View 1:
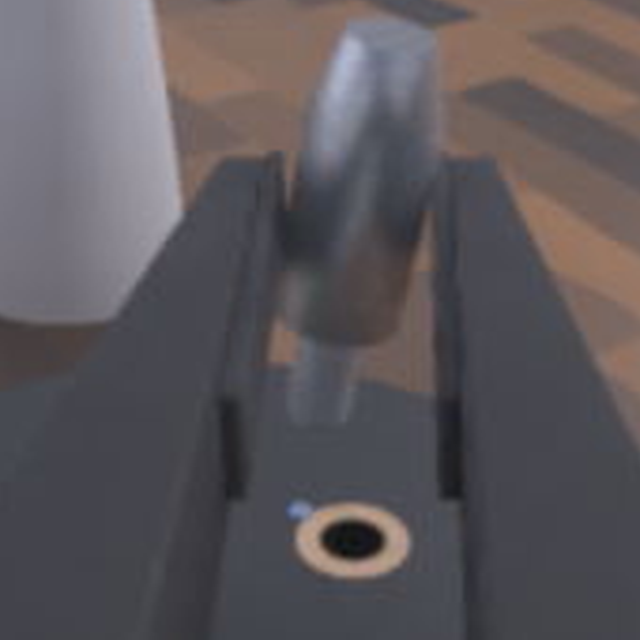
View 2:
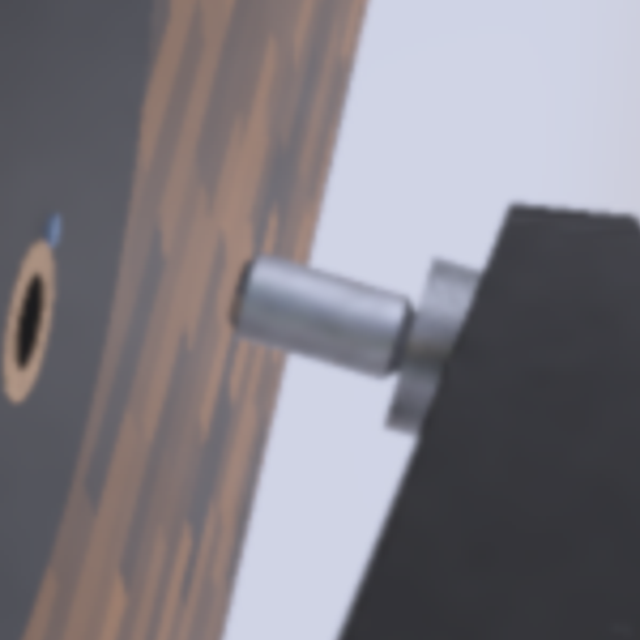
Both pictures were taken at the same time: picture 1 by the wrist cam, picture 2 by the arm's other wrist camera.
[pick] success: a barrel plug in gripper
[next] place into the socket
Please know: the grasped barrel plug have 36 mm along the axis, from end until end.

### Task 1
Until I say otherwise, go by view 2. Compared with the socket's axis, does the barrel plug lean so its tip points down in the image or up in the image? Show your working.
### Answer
Tip at (236,291)
10 mm back along its center line: (392,337)
If it were straight, that would be at (396,319)
The difference has a component of 18.5 px down in the image
At about 16.09 px/mm, that's 18.5 / 16.09 = 1.1 mm
Its back end leans asin(1.1 / 10) = 6° that way, so its tip points up in the image
Final answer: Up
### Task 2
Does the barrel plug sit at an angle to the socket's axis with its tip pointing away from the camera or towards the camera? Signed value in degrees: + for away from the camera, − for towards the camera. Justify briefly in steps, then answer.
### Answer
If it were straight, the barrel plug would be seen about 82° from end-on
It's seen about 85° from end-on
Its back end leans 85 - 82 = 3° away from the camera, so its tip points towards the camera
Final answer: -3
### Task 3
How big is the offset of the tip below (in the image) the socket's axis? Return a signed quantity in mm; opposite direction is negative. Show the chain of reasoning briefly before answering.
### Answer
Tip at (236,291), socket at (29,321)
Gap along the axis ≈ 12.4 mm
Pushed straight in, it lands at (37,256)
Its miss has a component of 65.5 px up in the image
Scale that way ≈ 16.2 px/mm
Offset = 65.5 / 16.2 = 4.0 mm
Final answer: -4.0
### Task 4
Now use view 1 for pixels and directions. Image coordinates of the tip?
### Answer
(315,416)
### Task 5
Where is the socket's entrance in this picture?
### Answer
(352,540)
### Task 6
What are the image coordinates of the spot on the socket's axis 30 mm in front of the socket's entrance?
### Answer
(371,248)
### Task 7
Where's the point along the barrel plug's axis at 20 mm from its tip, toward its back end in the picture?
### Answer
(355,217)
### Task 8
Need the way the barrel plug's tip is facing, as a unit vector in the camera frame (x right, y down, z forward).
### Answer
[-0.19, 0.87, 0.46]
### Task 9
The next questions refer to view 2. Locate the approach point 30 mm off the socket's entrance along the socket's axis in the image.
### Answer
(506,404)
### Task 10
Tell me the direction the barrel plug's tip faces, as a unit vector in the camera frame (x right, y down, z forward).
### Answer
[-0.95, -0.28, -0.09]
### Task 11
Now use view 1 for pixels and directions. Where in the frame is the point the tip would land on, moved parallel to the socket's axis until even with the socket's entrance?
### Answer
(309,529)
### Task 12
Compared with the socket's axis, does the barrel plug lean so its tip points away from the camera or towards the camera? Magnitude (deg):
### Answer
0°
